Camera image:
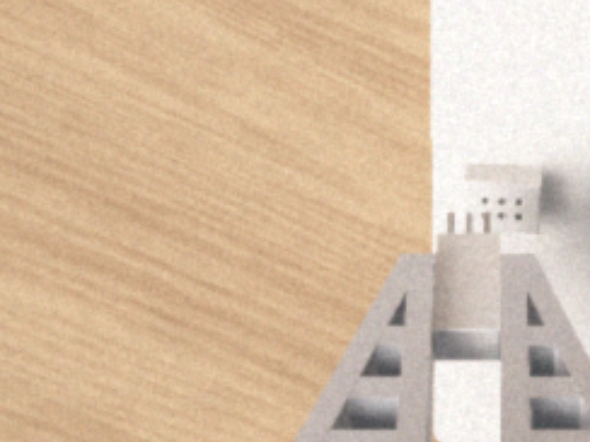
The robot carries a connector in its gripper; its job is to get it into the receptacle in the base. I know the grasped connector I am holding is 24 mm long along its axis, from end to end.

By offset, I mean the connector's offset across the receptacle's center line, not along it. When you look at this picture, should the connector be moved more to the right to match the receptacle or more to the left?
right

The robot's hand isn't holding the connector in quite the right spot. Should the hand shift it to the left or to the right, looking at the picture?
It should shift it to the right.

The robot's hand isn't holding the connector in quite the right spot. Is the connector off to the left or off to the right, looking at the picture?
It's off to the left.

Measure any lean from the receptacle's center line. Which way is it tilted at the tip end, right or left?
left

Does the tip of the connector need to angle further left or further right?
Further right

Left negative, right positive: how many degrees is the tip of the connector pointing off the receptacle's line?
-2°

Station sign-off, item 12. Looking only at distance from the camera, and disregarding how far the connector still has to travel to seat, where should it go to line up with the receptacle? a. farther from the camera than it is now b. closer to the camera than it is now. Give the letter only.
a

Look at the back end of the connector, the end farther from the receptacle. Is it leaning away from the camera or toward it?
Away
